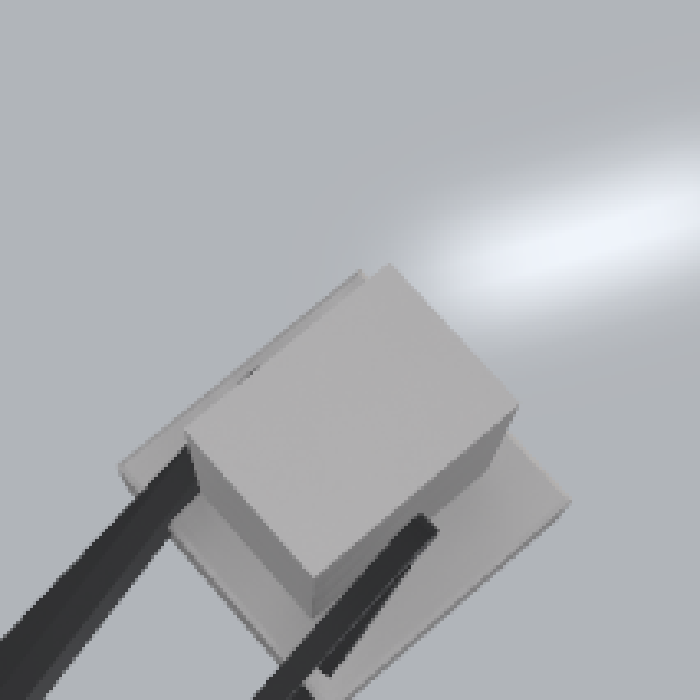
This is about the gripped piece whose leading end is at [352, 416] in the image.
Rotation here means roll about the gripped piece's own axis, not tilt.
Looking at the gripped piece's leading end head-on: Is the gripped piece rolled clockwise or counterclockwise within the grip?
clockwise
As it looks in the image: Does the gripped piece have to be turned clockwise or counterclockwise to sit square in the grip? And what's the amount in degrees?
5° counterclockwise
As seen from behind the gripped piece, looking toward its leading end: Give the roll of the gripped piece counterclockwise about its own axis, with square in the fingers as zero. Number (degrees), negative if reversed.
5
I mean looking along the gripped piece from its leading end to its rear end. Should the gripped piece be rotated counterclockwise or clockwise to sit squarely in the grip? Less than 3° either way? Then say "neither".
counterclockwise
